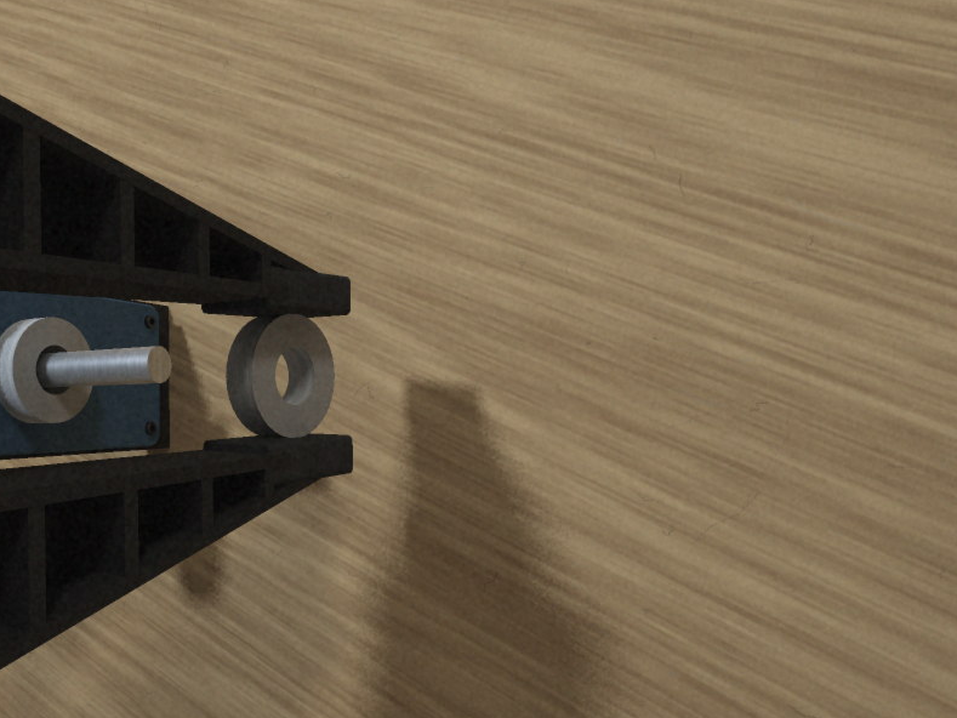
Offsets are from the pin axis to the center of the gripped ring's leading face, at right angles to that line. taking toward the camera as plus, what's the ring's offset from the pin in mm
-2 mm
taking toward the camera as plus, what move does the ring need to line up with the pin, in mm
+2 mm
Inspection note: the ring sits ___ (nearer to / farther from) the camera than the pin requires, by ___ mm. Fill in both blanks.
Farther from, 2 mm
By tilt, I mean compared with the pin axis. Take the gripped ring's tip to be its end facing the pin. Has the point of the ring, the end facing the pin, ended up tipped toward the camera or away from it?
Away from it
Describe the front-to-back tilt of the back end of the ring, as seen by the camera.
Leaning toward the camera
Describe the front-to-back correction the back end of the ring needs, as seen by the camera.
Leaning away from the camera
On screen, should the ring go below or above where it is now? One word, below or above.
above
